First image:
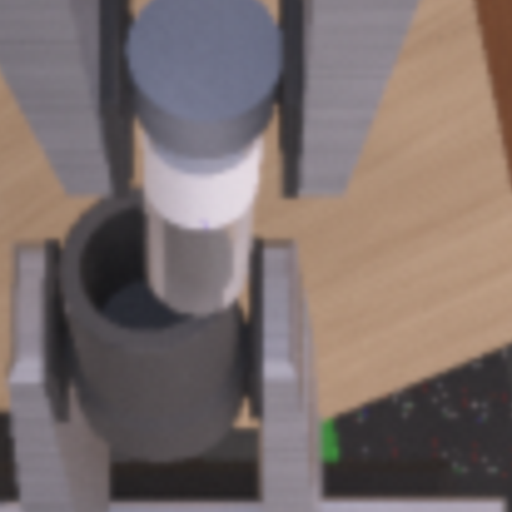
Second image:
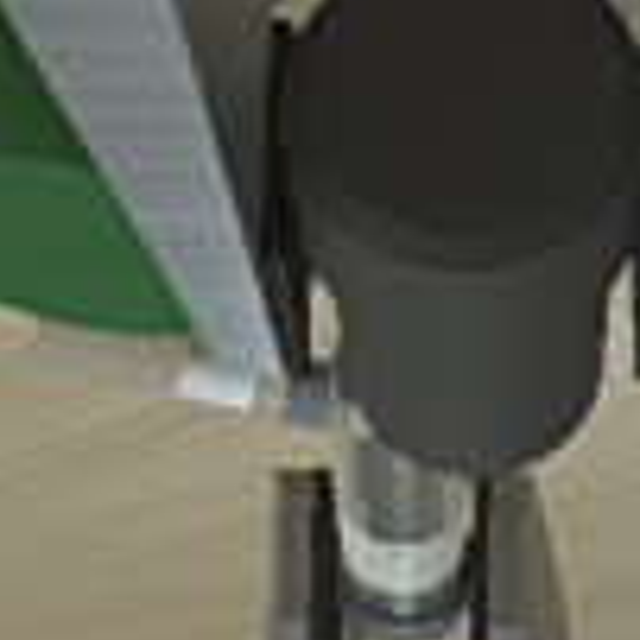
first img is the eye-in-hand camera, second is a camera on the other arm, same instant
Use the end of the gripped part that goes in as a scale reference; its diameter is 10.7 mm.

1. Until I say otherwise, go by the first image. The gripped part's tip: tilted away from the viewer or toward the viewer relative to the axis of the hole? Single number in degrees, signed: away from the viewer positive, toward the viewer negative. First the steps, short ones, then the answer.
If it were straight, the gripped part would be seen about 19° from end-on
It's seen about 19° from end-on
Its back end leans 19 - 19 = 0°
Final answer: 0
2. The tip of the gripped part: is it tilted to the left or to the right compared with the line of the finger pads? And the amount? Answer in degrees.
left, 2°
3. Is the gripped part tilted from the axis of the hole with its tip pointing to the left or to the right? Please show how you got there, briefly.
Tip at [197, 270]
50 mm back along its center line: [204, 75]
If it were straight, that would be at [182, 74]
The difference has a component of 21.6 px to the right
At about 11.82 px/mm, that's 21.6 / 11.82 = 1.8 mm
Its back end leans asin(1.8 / 50) = 2° that way, so its tip points to the left
Final answer: left
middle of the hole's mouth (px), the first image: [146, 267]
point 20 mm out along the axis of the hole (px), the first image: [137, 199]
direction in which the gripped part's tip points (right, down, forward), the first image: [-0.05, 0.33, 0.94]
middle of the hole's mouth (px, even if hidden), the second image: [475, 356]
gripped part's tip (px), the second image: [401, 363]
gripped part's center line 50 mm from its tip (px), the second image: [403, 567]
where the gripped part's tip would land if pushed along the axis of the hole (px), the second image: [401, 362]
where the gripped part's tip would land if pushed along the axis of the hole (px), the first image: [197, 271]
